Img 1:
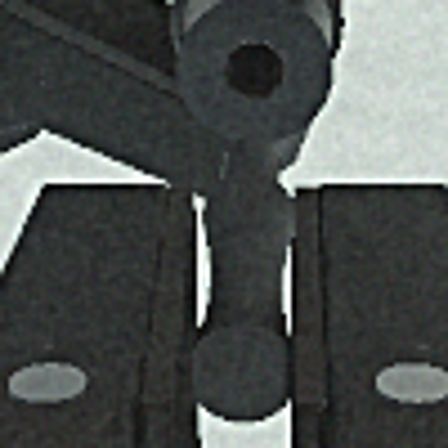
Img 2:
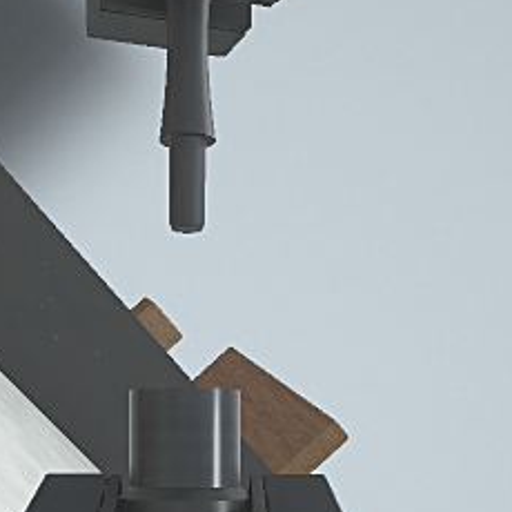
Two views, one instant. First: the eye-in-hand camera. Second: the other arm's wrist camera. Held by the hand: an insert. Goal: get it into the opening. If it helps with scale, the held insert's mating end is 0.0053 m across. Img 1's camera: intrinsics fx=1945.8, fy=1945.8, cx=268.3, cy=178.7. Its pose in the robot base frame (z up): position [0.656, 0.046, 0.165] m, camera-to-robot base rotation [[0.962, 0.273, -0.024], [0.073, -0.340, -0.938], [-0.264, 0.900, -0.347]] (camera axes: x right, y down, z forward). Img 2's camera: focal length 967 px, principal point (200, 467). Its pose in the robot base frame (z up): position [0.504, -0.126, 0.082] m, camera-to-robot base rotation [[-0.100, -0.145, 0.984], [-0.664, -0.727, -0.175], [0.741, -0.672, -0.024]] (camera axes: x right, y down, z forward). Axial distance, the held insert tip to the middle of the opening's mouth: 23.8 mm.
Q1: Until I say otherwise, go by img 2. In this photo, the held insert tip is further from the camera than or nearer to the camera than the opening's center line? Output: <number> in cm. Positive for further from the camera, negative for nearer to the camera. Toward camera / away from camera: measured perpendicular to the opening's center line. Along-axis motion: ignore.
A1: 0.01
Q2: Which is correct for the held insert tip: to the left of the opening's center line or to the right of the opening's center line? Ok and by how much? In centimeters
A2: 0.03 cm right
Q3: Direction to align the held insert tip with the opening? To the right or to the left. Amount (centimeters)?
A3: 0.03 cm left
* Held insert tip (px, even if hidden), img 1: (251, 159)
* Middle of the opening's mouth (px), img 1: (255, 70)
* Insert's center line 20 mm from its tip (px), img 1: (248, 250)
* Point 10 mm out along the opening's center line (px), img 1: (253, 104)
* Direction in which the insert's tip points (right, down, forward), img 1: [0.01, -0.39, 0.92]
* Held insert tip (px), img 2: (187, 230)
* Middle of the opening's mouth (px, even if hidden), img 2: (184, 391)
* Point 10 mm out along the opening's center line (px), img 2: (185, 323)
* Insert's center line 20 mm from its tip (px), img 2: (187, 93)
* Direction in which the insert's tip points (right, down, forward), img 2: [0.00, 1.00, 0.02]
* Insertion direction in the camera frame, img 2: [0.00, 1.00, 0.02]
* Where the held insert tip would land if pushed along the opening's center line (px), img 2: (186, 391)
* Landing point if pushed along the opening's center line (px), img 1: (255, 73)
